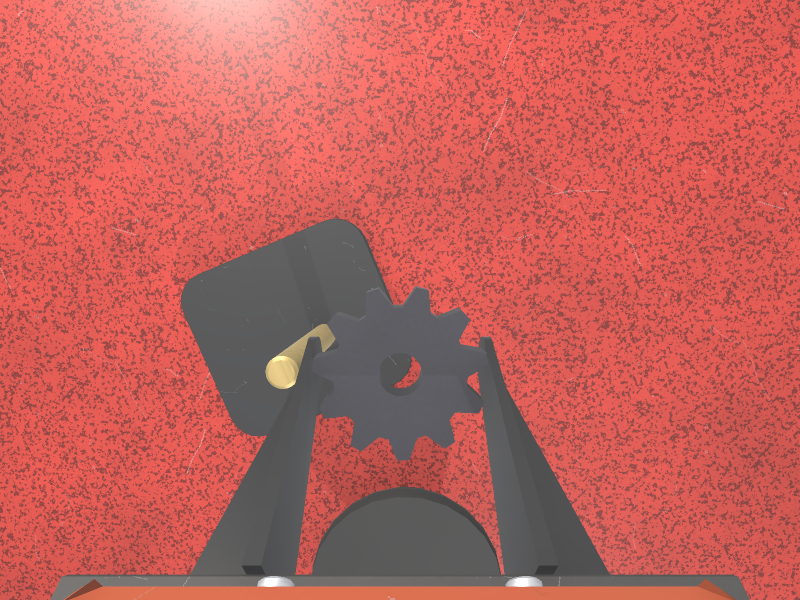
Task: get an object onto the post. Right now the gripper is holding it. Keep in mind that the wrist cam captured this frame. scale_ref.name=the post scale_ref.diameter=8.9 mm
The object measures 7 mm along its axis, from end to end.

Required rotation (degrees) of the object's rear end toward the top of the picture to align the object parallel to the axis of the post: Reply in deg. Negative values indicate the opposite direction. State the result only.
0

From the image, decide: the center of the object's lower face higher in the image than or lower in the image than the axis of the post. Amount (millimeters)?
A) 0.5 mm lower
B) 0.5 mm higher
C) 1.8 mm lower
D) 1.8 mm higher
D

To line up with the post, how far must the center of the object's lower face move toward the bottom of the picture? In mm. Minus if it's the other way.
1.8

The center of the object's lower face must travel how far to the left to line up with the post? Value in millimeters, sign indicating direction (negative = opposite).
31.4

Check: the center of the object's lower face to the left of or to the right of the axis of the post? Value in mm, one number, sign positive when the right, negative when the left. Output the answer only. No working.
31.4

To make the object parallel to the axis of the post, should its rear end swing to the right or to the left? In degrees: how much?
left, 2°
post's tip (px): (281, 373)
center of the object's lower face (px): (400, 368)
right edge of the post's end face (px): (294, 373)
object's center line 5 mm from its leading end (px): (400, 372)
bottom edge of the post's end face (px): (281, 386)
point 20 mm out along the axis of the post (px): (255, 395)
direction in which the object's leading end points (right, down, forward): [0.00, -0.08, 1.00]
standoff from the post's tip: 0.8 mm
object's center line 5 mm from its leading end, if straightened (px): (399, 372)
